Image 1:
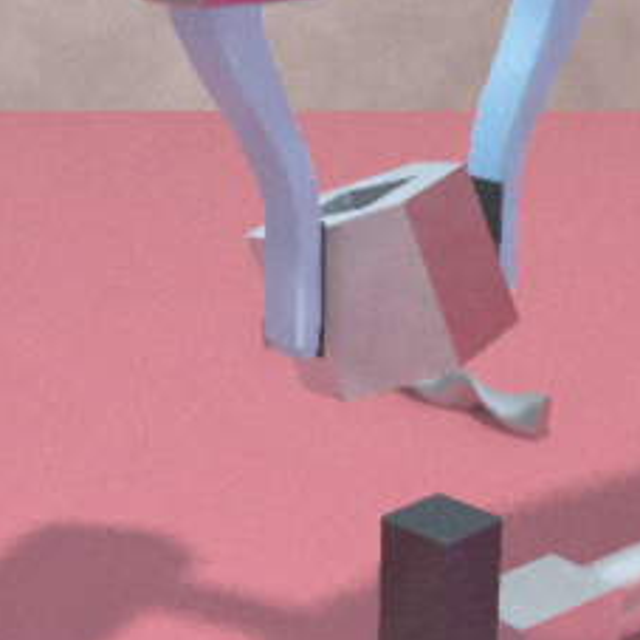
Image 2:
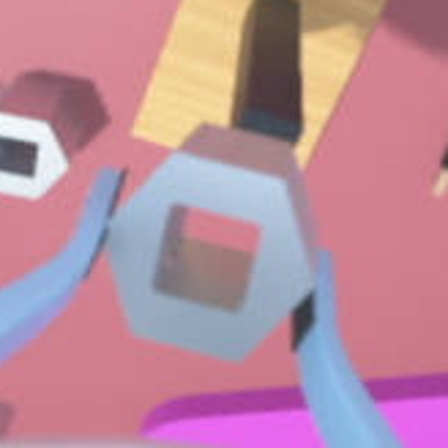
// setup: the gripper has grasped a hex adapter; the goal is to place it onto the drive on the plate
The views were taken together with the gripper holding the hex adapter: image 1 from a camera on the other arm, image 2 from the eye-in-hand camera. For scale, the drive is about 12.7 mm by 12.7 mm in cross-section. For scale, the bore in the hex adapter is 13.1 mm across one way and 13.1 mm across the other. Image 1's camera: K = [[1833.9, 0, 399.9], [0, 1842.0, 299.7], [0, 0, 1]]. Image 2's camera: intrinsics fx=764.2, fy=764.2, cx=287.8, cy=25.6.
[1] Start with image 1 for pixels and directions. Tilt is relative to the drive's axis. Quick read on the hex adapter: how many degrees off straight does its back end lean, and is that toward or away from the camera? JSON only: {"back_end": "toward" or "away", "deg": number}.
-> {"back_end": "away", "deg": 4}

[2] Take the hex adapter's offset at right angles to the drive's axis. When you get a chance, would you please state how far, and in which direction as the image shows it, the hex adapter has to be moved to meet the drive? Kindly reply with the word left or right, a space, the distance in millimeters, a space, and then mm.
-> right 4.9 mm

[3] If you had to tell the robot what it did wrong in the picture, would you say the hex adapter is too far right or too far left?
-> I'd say it's too far left.

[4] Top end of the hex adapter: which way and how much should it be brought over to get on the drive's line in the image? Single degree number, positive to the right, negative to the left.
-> 21°

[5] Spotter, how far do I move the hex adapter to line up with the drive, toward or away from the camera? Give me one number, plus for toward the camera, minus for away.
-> -3.7 mm

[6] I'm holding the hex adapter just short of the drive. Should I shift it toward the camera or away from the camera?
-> I should shift it away from the camera.
